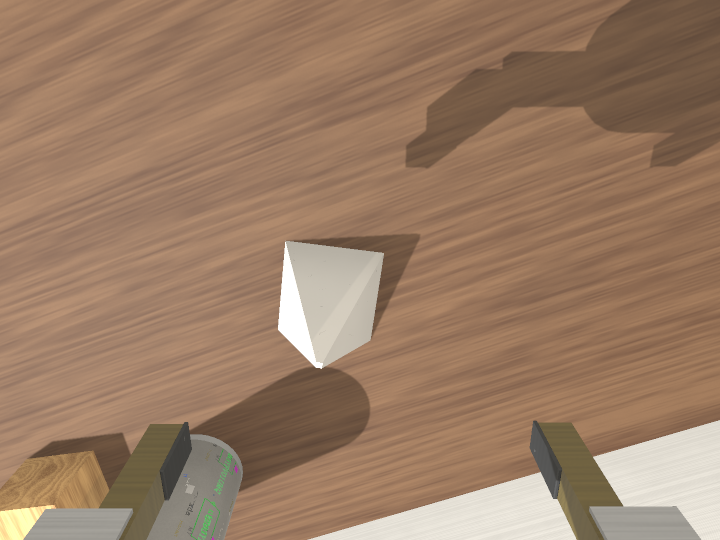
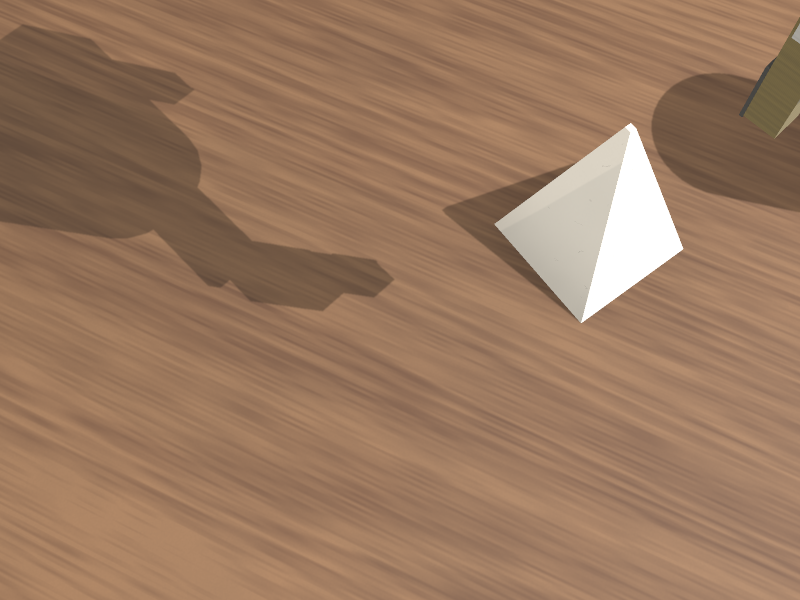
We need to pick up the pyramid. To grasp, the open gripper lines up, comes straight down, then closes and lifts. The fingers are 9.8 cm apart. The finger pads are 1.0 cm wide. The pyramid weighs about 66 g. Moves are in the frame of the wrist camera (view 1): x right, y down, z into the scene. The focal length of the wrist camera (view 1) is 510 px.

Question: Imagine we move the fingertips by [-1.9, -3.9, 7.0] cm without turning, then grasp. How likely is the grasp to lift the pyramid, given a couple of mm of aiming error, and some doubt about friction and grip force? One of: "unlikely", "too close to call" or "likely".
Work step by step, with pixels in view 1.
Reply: Open fingertips: [201, 289] and [432, 289]
Their height above the table: 5.5 cm
Way in: clear.
Between the pads: nothing. They close 1.1 cm to the side of it.
Answer: unlikely

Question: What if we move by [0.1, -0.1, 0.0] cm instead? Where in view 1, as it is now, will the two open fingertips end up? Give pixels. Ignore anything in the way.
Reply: [194, 432] and [535, 430]
